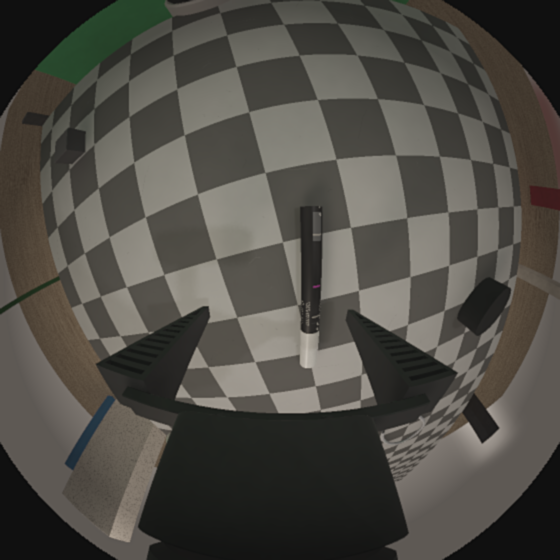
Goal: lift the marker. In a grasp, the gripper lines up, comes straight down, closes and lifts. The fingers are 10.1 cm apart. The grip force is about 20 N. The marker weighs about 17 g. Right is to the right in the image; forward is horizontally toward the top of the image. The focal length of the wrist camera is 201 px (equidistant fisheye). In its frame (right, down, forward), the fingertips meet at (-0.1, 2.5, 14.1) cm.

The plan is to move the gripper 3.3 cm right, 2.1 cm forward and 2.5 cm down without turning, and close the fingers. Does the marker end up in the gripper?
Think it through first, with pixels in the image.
Open fingertips: (255, 273) and (376, 276)
Their height above the table: 0.2 cm
Way in: clear.
The fingers overlap it by 1.4 cm from their tips.
Width at the pads: 1.5 cm
Once gripped, the pads press on it head-on.
Weight: about 17 g
Center of mass: (310, 297), 1.7 cm horizontally from the middle of where it's gripped
The pads can hold that.
Answer: Yes

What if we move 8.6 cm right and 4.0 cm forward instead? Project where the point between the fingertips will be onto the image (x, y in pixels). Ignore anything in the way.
(397, 262)

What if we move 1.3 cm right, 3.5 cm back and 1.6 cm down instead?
(293, 340)

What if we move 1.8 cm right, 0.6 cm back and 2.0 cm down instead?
(299, 309)

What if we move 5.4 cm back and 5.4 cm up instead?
(277, 422)

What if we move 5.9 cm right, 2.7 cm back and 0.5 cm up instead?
(353, 345)

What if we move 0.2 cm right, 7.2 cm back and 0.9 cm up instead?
(280, 389)
